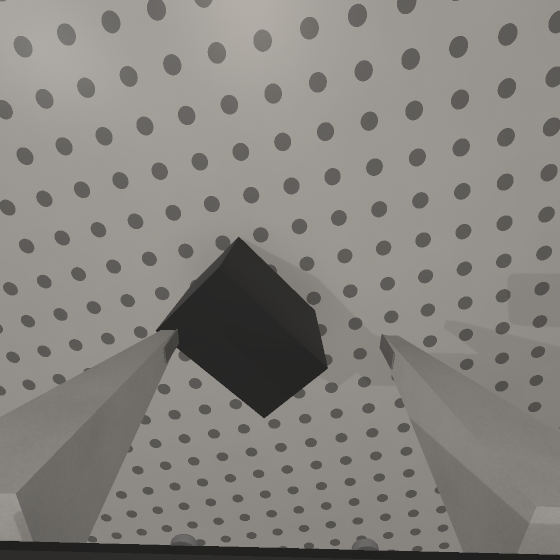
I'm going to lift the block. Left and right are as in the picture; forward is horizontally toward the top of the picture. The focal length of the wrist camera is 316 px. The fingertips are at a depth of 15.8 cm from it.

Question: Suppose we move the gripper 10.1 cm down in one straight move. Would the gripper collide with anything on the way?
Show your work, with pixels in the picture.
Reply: Path of the gripper's tip: (279, 338) to (280, 274)
Height above the table: 11.6 cm to 1.6 cm
After 3.1 cm, a finger hits the block at (194, 315).
Answer: Yes.

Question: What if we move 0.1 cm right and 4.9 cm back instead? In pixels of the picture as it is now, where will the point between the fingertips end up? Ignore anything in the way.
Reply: (280, 416)

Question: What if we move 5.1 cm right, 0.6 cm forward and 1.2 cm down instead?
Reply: (376, 317)

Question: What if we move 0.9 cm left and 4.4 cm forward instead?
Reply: (260, 251)

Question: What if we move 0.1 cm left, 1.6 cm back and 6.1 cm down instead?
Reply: (278, 314)

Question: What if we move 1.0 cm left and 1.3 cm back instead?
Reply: (260, 360)

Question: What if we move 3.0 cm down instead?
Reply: (279, 312)

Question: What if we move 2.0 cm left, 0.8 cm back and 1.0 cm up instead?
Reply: (236, 363)
